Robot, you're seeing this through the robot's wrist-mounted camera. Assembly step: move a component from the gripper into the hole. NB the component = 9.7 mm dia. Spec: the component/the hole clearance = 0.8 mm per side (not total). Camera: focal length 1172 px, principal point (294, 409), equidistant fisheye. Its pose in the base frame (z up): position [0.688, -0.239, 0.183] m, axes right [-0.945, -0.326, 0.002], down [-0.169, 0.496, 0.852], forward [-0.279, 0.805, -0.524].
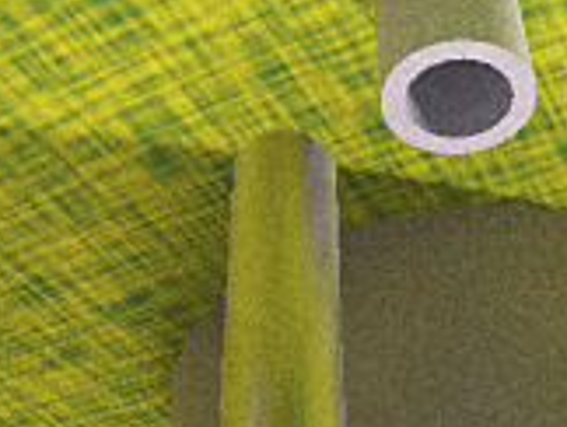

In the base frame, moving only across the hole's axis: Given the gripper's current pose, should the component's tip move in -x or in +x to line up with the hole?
-x
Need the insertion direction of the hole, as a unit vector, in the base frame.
[0.00, 0.00, -1.00]
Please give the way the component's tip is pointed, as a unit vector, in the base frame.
[-0.04, 0.10, -0.99]
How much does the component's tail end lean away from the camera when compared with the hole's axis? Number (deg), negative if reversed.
-6
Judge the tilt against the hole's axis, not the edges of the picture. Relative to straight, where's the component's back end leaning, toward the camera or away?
It's leaning toward the camera.
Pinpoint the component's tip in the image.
(284, 133)
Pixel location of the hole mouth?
(458, 99)
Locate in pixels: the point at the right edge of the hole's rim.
(513, 97)
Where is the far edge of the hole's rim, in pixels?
(458, 138)
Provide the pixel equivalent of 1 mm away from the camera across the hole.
7.1
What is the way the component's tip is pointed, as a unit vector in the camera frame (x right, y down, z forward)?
[0.00, -0.79, 0.61]
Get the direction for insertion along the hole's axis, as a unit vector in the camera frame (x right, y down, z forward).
[0.00, -0.85, 0.52]
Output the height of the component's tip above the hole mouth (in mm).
5.0 mm
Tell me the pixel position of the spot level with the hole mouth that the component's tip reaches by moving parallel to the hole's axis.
(284, 98)
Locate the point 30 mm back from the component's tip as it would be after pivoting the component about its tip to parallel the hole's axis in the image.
(283, 390)
